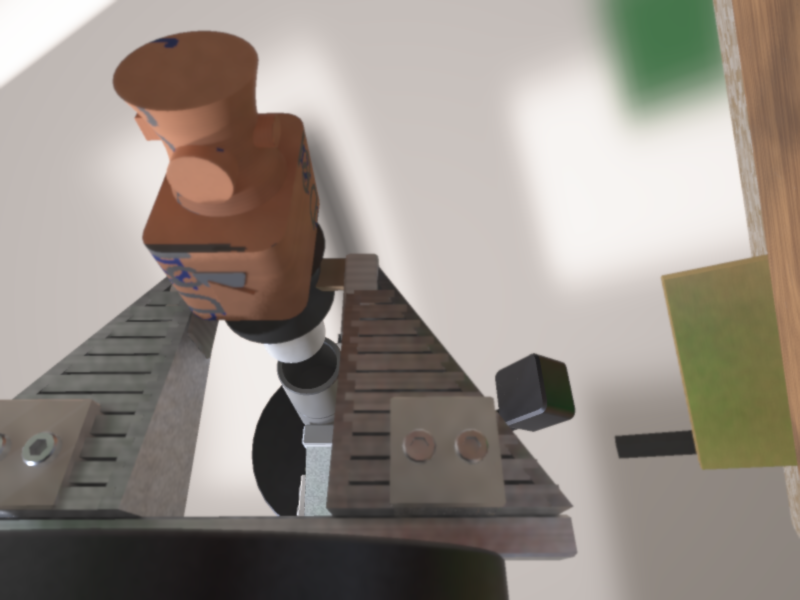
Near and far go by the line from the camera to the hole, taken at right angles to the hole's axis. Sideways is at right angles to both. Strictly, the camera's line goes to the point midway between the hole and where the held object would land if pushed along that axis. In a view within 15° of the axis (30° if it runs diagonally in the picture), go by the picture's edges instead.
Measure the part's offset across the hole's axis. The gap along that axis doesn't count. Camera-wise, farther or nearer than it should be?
Nearer
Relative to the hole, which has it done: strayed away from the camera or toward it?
toward
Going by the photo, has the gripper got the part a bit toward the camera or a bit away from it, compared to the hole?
A bit toward the camera, 3 mm.
